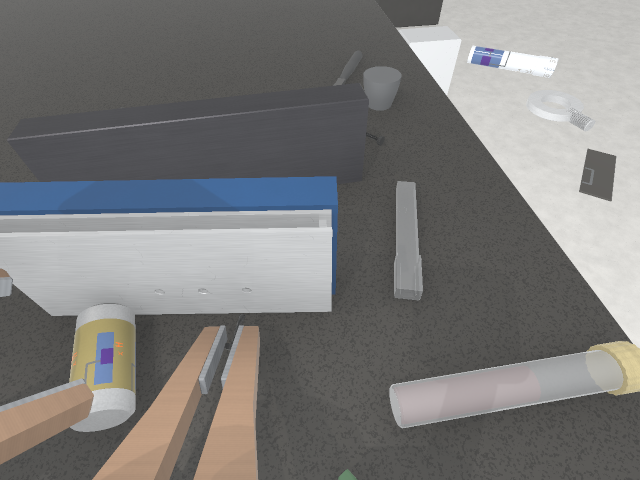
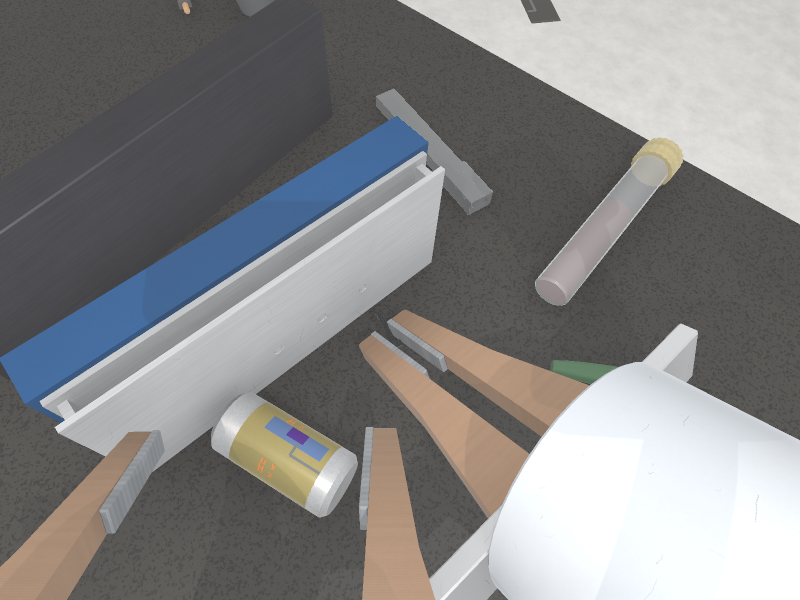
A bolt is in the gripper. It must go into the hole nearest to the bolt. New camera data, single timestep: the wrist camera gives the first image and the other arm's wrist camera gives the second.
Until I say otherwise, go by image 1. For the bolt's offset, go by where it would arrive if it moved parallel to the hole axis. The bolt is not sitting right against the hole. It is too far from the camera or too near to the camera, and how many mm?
Too far from the camera, by 4.1 mm.
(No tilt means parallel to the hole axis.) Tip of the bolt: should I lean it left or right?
Left.
